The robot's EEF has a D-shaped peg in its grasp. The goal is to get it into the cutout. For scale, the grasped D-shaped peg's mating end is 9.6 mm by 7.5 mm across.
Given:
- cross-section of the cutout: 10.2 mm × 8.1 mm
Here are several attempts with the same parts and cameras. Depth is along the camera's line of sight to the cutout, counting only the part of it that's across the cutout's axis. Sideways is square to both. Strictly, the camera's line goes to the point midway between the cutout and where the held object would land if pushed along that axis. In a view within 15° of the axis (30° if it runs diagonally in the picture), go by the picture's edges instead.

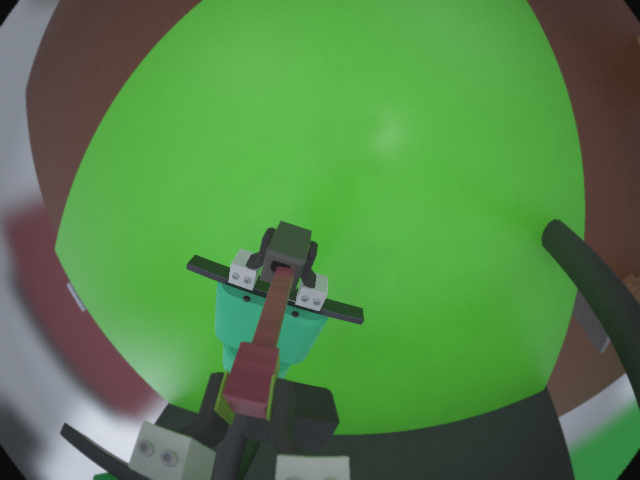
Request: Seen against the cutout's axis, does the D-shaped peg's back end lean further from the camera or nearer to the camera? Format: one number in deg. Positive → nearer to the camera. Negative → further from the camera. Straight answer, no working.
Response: 0
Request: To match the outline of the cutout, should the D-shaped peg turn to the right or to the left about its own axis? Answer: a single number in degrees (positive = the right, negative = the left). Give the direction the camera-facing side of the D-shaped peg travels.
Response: 12
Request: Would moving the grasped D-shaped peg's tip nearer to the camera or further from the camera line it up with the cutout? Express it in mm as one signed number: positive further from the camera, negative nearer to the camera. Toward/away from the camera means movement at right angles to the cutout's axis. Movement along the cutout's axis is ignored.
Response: -1.1
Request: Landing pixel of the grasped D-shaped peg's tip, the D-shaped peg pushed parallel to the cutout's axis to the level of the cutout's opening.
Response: [285, 271]

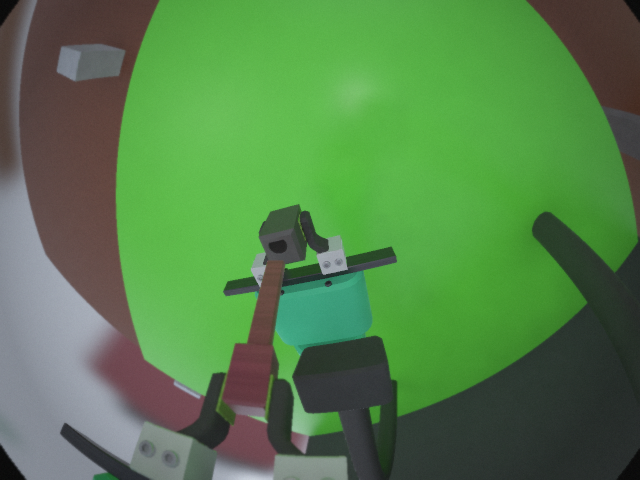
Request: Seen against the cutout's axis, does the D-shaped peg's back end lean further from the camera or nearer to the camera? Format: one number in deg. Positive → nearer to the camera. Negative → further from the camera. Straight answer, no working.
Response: -2
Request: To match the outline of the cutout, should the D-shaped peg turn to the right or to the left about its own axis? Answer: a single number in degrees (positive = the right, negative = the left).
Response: -14
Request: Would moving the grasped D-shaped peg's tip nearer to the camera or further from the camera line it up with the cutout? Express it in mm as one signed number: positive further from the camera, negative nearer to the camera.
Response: -2.5
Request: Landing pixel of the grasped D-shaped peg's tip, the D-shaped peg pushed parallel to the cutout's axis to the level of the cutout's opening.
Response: [279, 250]

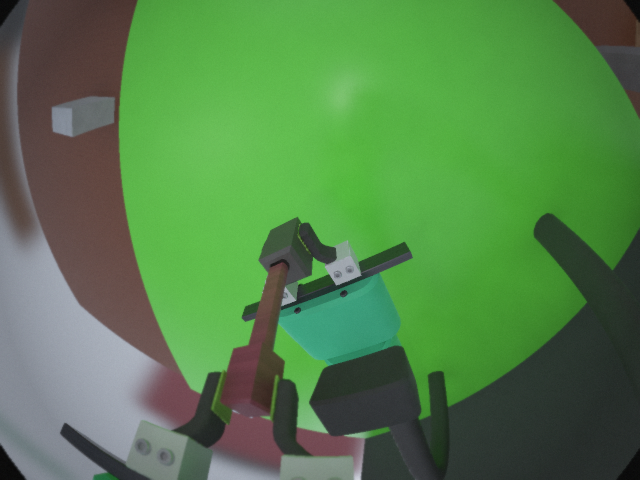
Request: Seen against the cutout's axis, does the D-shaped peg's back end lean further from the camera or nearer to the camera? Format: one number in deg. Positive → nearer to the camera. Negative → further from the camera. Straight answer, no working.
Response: -1
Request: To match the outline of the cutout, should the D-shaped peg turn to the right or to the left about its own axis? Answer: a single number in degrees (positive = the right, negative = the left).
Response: 0
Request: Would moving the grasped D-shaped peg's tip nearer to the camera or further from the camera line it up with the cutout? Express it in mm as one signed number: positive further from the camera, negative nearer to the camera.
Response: -0.1
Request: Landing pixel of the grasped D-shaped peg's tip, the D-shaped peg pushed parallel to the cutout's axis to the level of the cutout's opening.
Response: [279, 266]

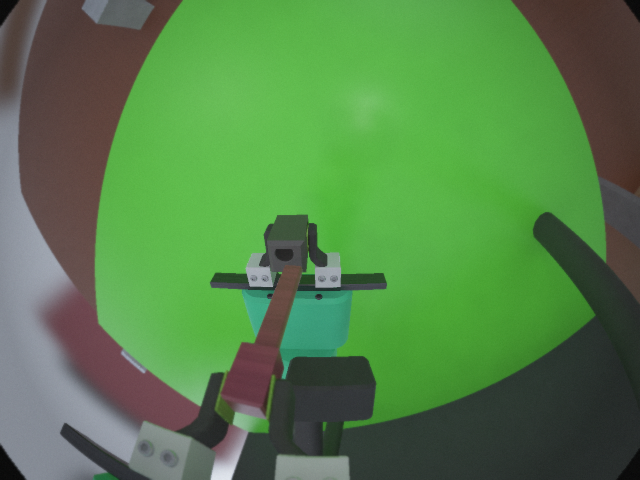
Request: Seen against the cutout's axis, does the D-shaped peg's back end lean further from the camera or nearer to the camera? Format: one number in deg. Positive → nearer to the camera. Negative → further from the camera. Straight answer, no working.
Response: -2
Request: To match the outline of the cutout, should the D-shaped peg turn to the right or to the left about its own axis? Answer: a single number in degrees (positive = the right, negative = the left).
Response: 0
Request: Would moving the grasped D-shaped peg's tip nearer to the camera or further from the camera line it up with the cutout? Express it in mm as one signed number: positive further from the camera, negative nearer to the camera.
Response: -0.2
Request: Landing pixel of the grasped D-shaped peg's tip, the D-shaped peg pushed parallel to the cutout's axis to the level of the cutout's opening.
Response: [295, 256]

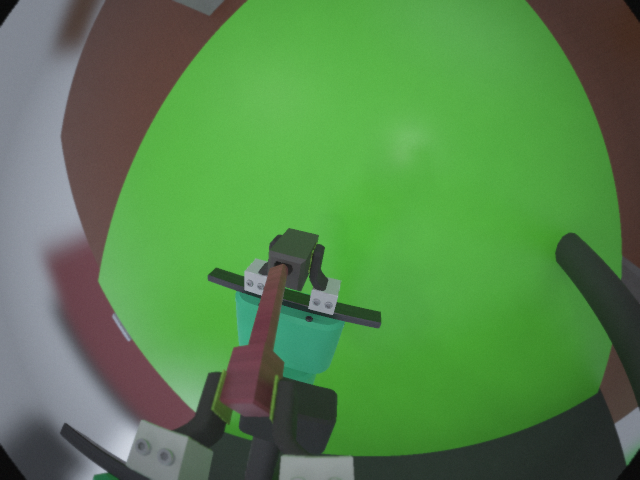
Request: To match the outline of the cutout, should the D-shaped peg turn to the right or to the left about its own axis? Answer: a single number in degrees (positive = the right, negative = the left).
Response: 31
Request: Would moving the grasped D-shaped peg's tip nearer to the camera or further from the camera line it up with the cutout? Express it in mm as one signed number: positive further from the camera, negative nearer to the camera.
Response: 1.5
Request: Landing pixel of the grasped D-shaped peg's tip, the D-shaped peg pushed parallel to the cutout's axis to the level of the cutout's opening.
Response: [282, 264]
